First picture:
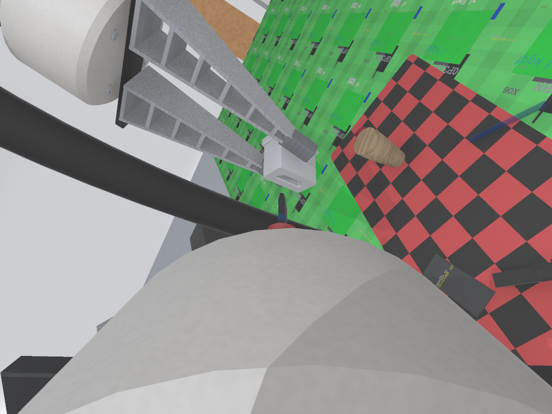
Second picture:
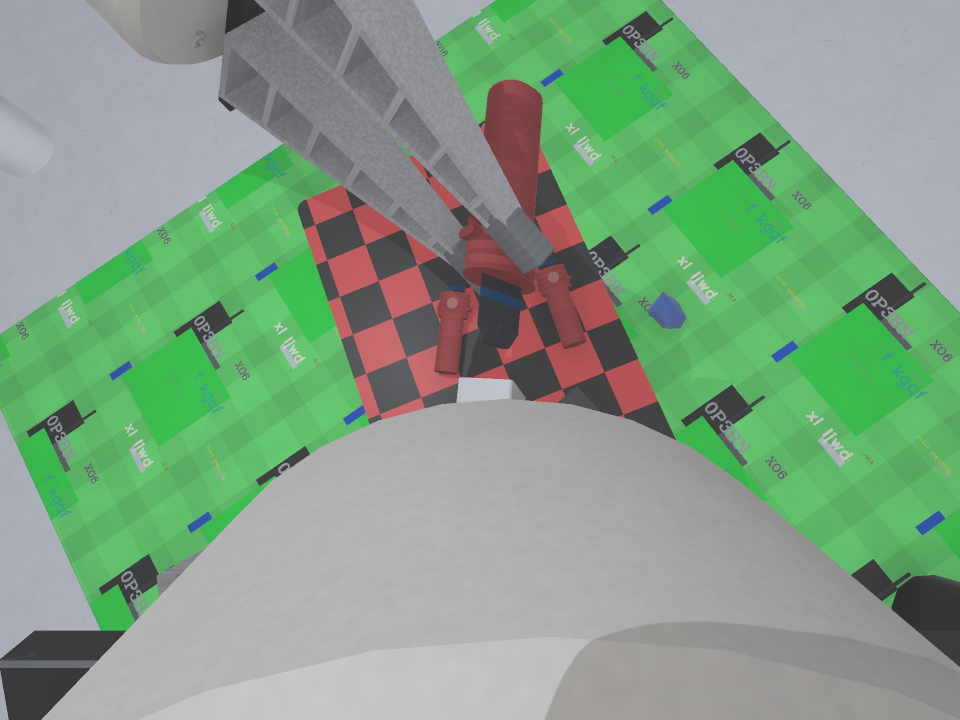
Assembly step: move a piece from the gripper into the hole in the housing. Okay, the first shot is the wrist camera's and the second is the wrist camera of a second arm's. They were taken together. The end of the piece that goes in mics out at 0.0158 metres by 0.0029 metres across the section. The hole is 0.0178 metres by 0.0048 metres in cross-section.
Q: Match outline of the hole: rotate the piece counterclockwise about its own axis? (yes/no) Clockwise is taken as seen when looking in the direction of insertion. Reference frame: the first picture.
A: Yes

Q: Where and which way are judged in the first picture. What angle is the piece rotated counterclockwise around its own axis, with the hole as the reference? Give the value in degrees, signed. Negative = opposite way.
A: -40

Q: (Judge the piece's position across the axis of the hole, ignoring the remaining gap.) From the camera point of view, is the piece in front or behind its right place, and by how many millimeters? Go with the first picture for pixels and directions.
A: In front, 3.6 mm

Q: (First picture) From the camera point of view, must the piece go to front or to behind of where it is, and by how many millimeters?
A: To behind, 3.6 mm
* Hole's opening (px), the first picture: (290, 180)
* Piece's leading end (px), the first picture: (283, 196)
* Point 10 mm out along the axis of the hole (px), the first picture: (290, 196)
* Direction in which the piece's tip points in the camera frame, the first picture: [0.01, -0.91, 0.41]
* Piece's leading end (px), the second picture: (494, 345)
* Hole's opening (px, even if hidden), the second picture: (494, 388)
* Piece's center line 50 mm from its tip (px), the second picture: (507, 194)
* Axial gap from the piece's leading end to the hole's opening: 11.8 mm
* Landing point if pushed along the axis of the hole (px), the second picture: (490, 384)
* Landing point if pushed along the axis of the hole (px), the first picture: (283, 177)

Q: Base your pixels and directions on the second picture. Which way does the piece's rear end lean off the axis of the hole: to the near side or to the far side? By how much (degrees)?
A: 0°
